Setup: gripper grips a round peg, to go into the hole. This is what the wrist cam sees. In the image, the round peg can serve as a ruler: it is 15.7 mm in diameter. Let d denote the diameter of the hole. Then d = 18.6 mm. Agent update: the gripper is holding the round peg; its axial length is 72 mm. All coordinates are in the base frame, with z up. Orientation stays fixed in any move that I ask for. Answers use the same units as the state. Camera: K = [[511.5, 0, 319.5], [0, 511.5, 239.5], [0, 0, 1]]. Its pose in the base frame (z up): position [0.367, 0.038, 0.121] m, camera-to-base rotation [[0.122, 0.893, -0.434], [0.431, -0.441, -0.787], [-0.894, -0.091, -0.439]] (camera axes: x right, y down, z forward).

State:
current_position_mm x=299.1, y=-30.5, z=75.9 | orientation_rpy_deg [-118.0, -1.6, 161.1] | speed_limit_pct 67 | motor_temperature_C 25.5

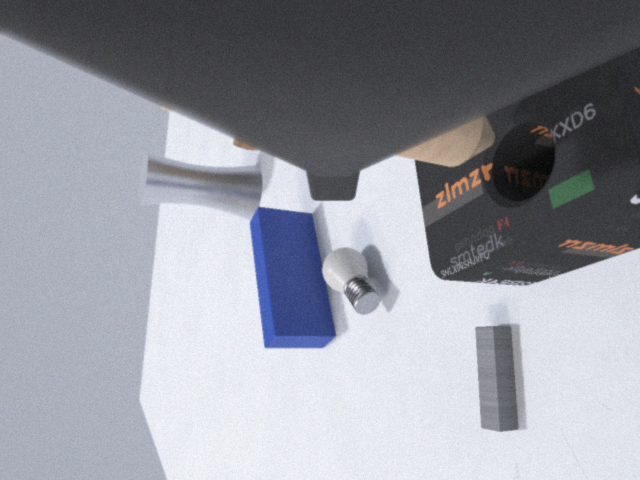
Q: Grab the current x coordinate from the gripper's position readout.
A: 299.1 mm
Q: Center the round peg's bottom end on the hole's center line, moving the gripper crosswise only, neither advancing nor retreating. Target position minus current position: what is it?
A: x=4.9, y=0.0, z=0.0
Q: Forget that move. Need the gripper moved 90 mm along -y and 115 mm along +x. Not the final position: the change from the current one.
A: x=115.0, y=-90.0, z=0.0
